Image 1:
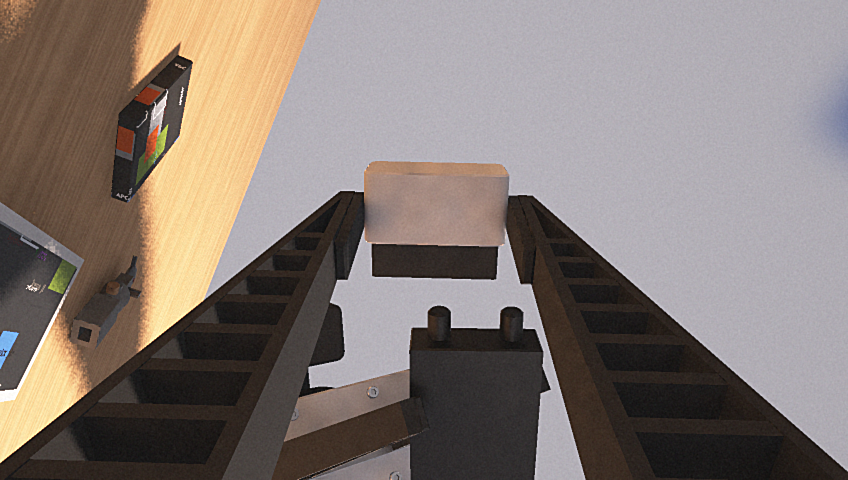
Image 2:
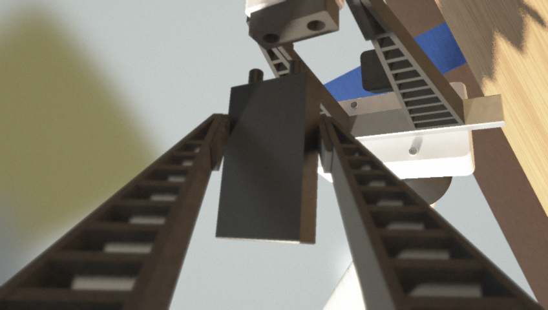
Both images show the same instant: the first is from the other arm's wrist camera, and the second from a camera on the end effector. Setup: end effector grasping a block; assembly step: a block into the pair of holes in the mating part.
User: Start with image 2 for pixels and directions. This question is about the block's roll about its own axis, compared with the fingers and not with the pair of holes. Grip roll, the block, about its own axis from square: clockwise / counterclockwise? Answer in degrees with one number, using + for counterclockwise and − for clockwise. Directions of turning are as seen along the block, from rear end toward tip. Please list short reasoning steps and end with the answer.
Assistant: Across its tip, its midline runs from [250, 72] to [304, 60]
Square in the fingers, that would run from [245, 64] to [307, 68]
So it's rolled about 31° counterclockwise
Answer: +31

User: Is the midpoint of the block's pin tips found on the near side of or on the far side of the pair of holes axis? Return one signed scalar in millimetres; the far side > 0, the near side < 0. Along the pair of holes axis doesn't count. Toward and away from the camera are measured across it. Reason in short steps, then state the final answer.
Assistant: Image 2: tip at [276, 66], pair of holes at [292, 32]
Image 1: tip at [475, 309], pair of holes at [434, 269]
Let g be the gap along the axis, d the offset away from image 2's camera, and s the offset to the right in image 2
s ≈ -5.2 mm
In image 2 it looks 11.5 mm out along the axis: 0.84 g + 0.54 d + 0.01 s = 11.5
In image 1 it looks 9.6 mm across the axis (right is positive): 0.5 d - 0.86 s = 9.6
Solving: g = 7.2 mm, d = 10.3 mm
Answer: +10.3

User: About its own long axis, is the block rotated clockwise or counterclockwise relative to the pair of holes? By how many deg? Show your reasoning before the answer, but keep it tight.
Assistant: Across its tip, its midline runs from [250, 72] to [304, 60]
Matched to the pair of holes, that would run from [250, 72] to [304, 60]
So it's rolled about 0°
Answer: 0 degrees

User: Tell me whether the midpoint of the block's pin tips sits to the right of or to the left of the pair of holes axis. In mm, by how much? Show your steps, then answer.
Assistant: Tip at [276, 66], pair of holes at [292, 32]
Gap along the axis ≈ 7.2 mm
Pushed straight in, it lands at [277, 48]
Its miss has a component of 15.2 px left
Scale that way ≈ 2.94 px/mm
Offset = 15.2 / 2.94 = 5.2 mm
Answer: Left, 5.2 mm

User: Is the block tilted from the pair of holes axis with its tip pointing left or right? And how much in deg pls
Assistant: Right, 1 degree

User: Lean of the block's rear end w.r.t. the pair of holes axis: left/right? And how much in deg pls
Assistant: Left, 1 degree
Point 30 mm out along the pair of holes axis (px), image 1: [431, 382]
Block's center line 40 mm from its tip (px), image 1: [471, 456]
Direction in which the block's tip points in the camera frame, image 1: [0.00, -0.95, -0.30]
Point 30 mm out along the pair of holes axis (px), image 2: [290, 119]
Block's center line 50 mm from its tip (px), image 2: [266, 211]
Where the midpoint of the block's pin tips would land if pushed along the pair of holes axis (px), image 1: [477, 280]
